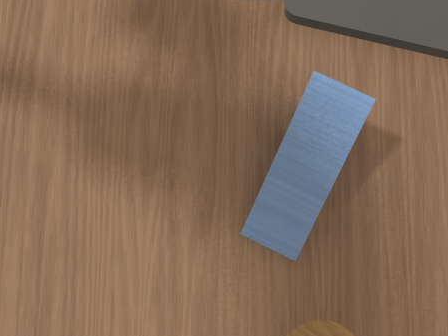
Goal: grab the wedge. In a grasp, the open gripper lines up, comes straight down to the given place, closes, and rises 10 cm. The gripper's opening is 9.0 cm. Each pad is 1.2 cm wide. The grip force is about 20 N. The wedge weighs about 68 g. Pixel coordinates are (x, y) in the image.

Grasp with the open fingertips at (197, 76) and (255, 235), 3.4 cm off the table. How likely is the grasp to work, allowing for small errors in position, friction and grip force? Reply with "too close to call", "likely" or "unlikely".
unlikely
